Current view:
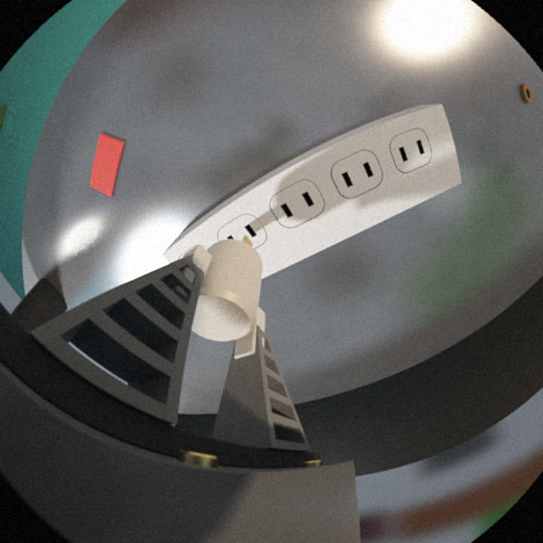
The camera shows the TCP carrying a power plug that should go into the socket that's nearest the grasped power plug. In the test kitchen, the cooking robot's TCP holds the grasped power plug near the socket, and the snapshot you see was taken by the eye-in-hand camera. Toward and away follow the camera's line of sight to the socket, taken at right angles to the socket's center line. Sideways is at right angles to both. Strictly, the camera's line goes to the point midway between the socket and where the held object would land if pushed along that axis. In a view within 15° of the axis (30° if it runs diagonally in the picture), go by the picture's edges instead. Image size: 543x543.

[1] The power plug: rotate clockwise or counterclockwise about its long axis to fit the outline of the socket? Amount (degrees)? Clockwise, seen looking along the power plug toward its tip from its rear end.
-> 0°
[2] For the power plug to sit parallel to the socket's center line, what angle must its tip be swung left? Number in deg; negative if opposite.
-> 0
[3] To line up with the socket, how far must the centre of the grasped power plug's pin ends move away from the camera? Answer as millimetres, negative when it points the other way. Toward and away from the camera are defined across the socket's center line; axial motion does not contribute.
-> 0.2
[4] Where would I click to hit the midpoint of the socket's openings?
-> (241, 236)
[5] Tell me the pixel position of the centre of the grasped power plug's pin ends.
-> (238, 245)
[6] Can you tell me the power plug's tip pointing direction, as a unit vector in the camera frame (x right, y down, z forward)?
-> [0.04, -0.60, 0.80]
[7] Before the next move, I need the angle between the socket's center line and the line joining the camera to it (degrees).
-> 29°
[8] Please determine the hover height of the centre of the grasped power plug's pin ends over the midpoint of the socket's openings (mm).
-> 10.7 mm
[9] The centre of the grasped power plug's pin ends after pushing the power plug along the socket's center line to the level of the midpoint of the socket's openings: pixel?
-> (241, 236)
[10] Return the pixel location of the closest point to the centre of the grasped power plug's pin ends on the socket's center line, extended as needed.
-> (238, 245)
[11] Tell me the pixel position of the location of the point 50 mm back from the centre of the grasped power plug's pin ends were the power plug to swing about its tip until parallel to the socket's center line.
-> (215, 318)
